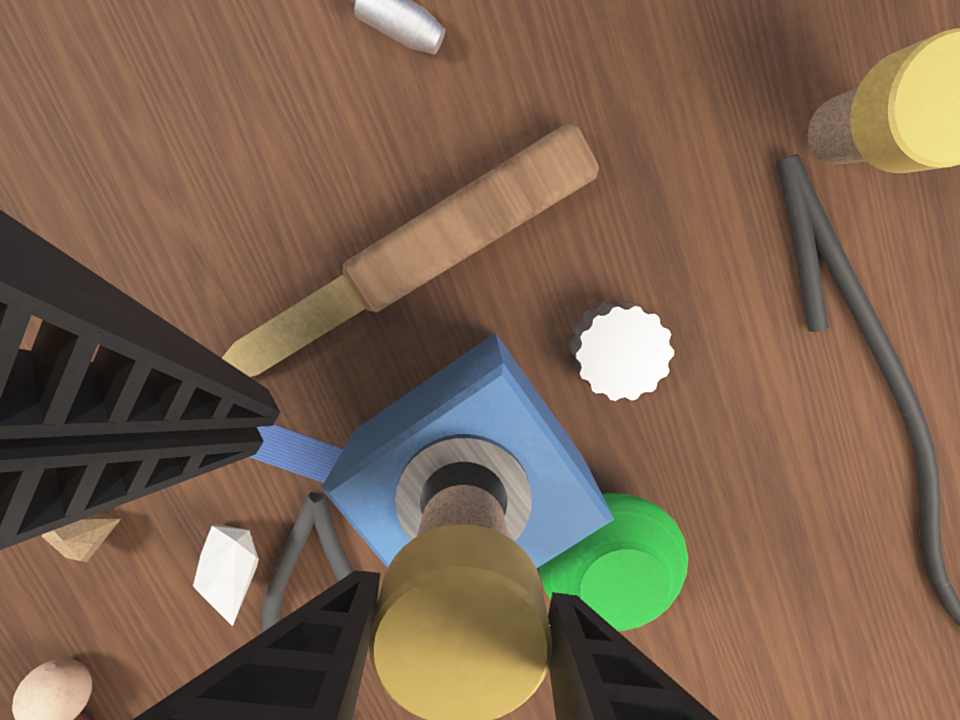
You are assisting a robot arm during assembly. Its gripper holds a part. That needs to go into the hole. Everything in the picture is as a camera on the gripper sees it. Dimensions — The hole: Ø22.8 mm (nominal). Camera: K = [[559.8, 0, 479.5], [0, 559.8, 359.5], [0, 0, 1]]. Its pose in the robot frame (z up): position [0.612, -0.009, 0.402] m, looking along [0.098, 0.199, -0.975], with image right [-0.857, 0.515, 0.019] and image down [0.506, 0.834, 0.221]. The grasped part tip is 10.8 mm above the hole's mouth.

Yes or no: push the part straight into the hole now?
Yes. It's lined up and straight, so guide it straight in.

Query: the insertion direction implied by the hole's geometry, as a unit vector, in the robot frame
[0.00, 0.00, -1.00]

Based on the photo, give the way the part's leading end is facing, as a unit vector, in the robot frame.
[0.00, 0.00, -1.00]

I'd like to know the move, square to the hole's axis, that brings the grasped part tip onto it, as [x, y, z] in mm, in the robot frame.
[0.0, 0.0, 0.0]

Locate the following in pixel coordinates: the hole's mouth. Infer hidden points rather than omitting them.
[463, 502]

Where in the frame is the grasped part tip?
[463, 523]

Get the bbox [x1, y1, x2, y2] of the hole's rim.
[419, 461, 507, 541]

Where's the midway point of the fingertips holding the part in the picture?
[463, 603]

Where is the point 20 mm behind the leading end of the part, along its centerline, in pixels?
[462, 572]

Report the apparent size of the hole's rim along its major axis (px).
87

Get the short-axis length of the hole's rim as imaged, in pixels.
80

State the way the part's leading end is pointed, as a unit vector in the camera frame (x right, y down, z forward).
[-0.02, -0.22, 0.98]

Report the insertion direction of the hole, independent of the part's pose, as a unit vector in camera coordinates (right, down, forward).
[-0.02, -0.22, 0.98]

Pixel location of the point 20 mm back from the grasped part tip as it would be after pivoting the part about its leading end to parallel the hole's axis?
[462, 572]

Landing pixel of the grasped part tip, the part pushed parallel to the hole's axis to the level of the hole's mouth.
[463, 502]
